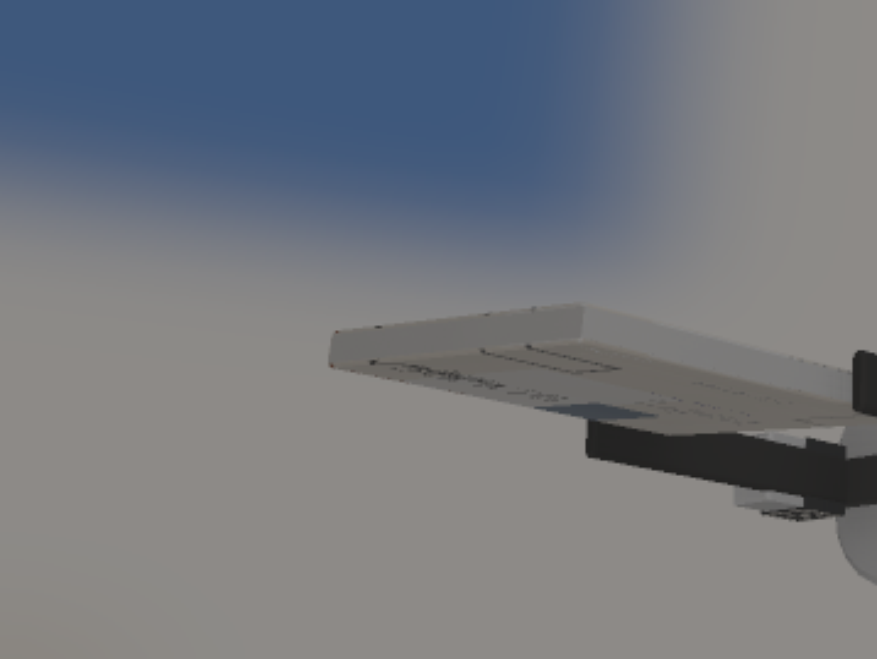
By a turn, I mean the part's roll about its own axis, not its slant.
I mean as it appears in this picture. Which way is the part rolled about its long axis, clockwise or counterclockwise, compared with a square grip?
Clockwise
